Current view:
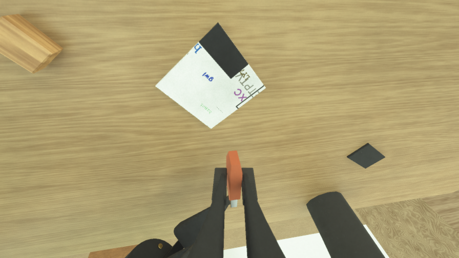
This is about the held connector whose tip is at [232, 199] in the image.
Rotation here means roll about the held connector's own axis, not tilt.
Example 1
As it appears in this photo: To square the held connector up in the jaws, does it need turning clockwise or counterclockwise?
Clockwise

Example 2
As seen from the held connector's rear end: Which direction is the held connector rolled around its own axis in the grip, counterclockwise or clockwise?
Counterclockwise

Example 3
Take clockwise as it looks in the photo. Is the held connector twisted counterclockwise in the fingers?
Yes
